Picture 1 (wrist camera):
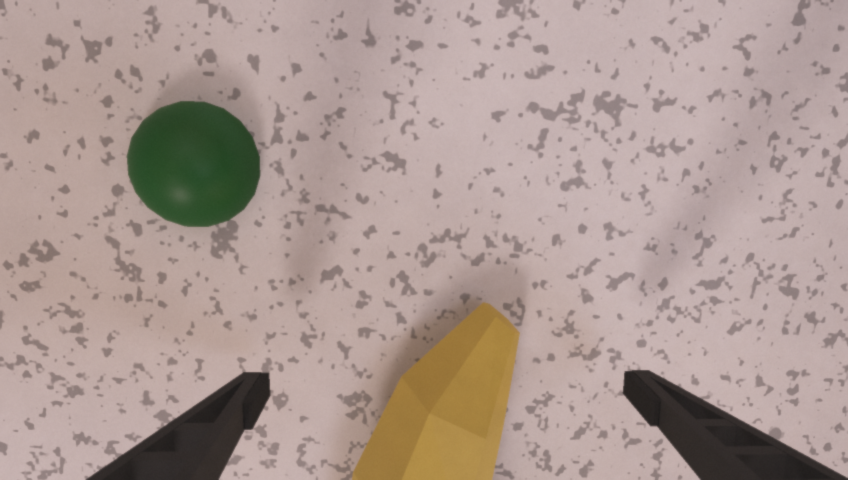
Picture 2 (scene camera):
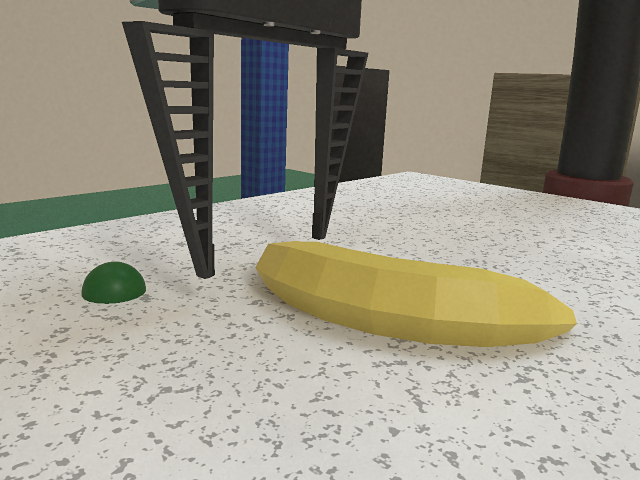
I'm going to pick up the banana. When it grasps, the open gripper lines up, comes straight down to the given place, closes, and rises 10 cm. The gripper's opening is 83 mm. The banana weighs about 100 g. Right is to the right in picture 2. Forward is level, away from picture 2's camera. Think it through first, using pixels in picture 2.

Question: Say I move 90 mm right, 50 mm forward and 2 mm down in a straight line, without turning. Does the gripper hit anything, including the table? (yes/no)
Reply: Path of the gripper's tip: (269, 254) to (420, 239)
Height above the table: 17 mm to 14 mm
After 28 mm, a finger hits the banana at (269, 268).
Answer: yes
